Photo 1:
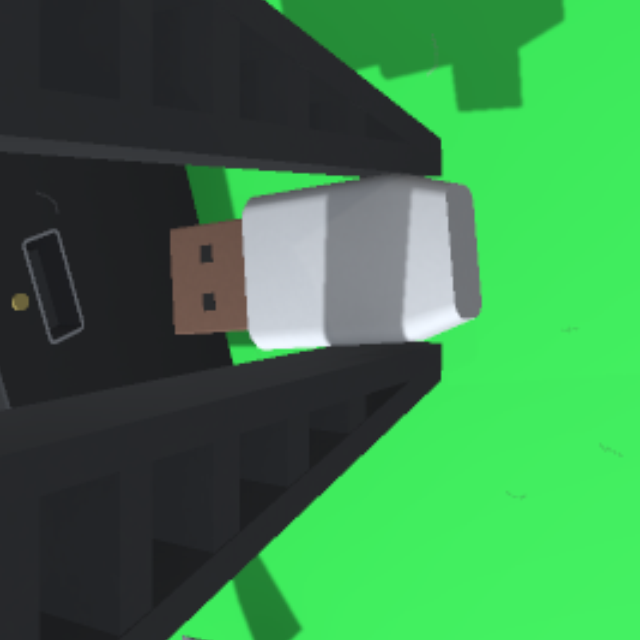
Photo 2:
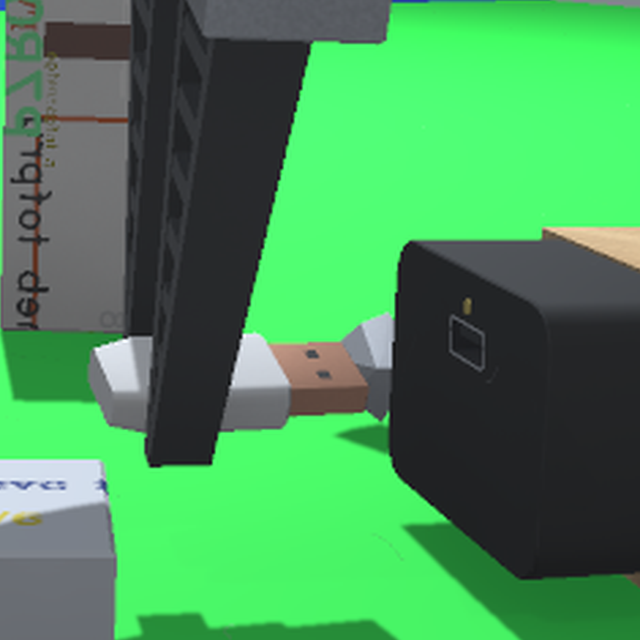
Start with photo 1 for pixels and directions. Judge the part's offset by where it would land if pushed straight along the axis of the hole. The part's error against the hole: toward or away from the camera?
Away
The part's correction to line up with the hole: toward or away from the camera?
Toward
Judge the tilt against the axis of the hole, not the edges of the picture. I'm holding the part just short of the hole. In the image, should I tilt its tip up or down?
Up
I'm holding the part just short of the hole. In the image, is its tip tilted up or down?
Down
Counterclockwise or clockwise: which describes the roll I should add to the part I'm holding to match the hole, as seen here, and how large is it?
Counterclockwise, 19.1°.
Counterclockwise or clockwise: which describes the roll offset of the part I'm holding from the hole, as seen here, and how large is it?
Clockwise, 19.1°.
